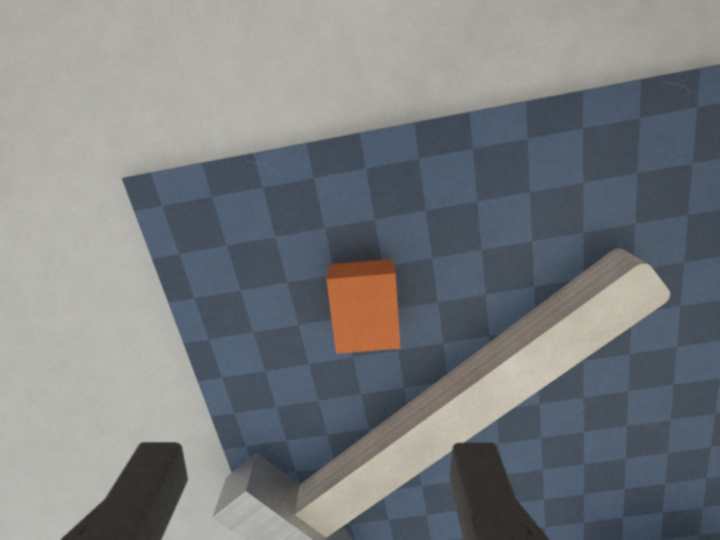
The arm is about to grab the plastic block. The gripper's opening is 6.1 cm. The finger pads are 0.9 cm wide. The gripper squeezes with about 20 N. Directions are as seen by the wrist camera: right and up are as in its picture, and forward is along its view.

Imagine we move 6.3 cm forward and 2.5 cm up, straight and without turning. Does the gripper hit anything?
No

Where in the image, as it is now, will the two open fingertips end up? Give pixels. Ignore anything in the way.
(251, 323) and (417, 323)
